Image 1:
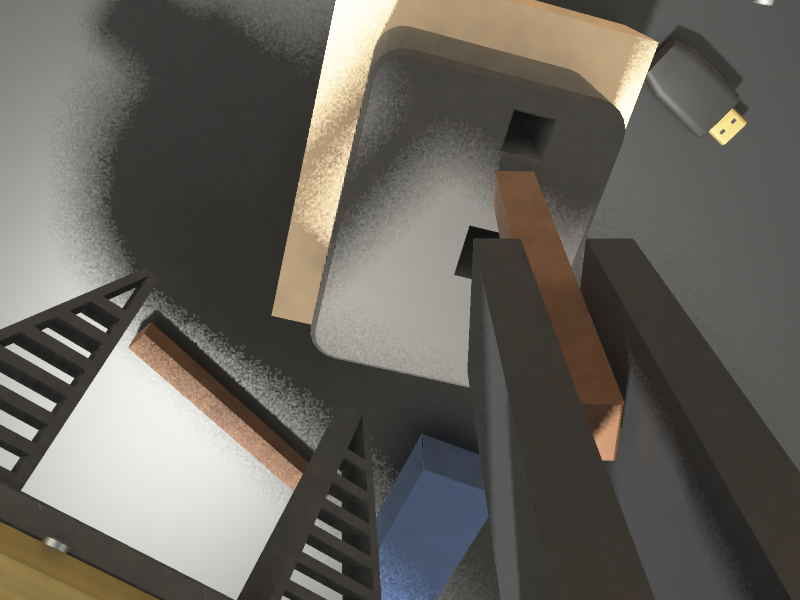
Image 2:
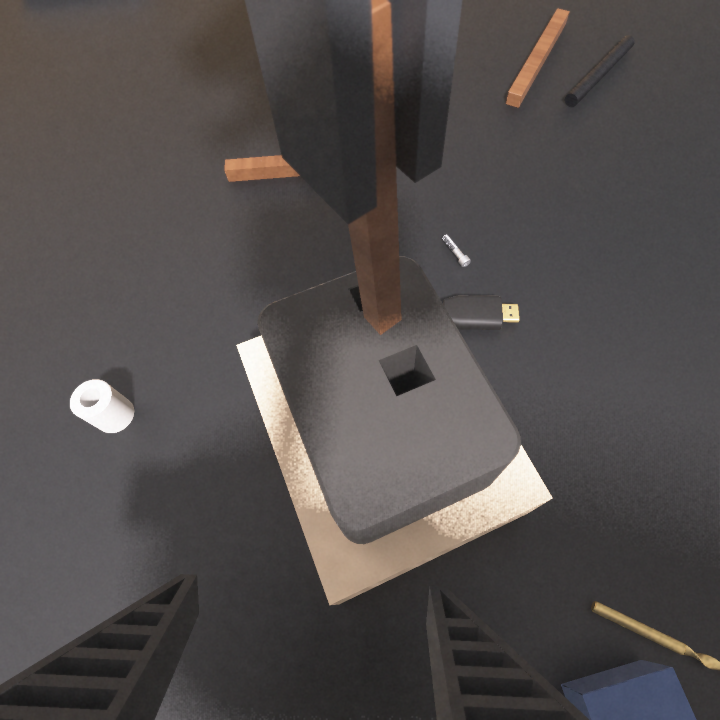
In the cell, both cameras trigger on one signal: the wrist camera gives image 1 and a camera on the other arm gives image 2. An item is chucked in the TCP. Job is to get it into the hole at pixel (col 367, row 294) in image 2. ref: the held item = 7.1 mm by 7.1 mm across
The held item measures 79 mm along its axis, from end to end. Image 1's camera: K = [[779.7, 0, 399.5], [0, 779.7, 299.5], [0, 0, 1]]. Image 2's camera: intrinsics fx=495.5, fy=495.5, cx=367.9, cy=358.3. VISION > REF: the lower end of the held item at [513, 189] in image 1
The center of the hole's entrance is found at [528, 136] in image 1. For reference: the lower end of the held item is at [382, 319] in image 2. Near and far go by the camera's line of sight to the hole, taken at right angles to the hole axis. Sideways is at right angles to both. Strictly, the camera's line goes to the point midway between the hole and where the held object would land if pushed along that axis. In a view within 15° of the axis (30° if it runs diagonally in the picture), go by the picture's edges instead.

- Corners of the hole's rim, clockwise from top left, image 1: [514, 110], [555, 120], [541, 161], [501, 151]
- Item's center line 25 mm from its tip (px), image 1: [527, 236]
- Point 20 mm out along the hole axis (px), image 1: [545, 167]
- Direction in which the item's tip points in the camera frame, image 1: [0.04, -0.43, 0.90]
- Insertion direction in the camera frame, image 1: [0.00, -0.45, 0.90]
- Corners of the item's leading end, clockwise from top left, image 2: [364, 317], [384, 302], [401, 320], [380, 335]
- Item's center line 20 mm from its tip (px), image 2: [378, 276]
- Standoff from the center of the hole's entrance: 2.0 mm
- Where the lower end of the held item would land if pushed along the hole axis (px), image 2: [382, 322]
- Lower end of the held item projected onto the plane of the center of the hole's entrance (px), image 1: [512, 185]
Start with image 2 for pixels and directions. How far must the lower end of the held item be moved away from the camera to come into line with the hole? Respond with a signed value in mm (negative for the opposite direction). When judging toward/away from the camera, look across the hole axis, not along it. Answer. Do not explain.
+9.2
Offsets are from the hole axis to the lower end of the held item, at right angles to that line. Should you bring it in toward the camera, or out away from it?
Out away from it
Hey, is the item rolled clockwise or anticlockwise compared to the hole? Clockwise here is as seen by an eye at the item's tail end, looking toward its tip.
Anticlockwise
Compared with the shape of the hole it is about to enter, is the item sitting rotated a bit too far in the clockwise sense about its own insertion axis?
No
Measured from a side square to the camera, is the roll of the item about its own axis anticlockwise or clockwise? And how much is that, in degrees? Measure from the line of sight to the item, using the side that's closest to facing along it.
Anticlockwise, 33 degrees
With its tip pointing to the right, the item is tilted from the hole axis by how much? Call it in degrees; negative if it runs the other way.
+2
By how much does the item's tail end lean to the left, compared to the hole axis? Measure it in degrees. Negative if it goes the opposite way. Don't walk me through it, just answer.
+2
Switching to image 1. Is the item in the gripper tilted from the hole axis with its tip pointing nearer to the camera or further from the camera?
Further
